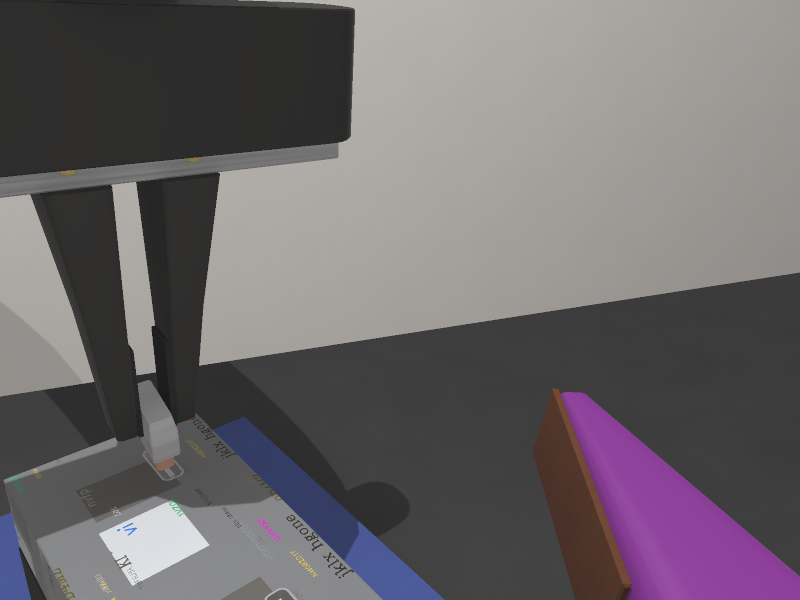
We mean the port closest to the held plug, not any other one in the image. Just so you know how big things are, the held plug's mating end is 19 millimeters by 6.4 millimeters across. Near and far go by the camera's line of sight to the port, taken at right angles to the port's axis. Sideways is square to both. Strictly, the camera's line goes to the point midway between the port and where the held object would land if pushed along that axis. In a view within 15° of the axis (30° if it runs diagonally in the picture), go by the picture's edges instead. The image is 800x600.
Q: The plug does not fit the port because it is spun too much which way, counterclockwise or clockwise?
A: clockwise
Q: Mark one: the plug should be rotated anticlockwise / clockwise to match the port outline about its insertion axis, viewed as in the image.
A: anticlockwise
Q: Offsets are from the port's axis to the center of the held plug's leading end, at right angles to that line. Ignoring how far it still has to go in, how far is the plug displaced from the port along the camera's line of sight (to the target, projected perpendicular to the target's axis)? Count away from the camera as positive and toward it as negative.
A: -2.4 mm
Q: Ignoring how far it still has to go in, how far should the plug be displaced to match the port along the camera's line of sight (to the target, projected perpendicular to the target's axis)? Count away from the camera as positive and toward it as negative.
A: +2.4 mm
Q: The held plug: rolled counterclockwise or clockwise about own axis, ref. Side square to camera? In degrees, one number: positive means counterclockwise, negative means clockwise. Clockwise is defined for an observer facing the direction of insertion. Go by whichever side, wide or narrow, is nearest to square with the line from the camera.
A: 14
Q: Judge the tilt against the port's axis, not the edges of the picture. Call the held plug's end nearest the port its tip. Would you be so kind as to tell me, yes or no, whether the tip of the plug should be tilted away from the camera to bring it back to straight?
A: No
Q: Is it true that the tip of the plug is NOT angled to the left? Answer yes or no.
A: yes
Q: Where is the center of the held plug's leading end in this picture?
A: (157, 451)
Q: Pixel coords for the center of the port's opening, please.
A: (162, 462)
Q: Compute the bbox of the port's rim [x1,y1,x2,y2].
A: [142, 445, 183, 481]
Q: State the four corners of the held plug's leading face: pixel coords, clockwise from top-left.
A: (139, 438), (156, 431), (175, 465), (158, 472)
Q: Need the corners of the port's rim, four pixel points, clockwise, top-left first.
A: (142, 453), (160, 445), (183, 473), (165, 481)
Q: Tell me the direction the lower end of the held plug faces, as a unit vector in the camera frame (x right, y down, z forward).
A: [-0.09, 0.82, 0.56]
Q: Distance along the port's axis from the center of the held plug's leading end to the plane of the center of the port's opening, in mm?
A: 7.4 mm
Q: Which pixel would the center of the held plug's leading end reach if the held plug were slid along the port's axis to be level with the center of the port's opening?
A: (159, 467)
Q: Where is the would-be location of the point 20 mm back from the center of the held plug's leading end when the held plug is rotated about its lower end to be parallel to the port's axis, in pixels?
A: (152, 405)
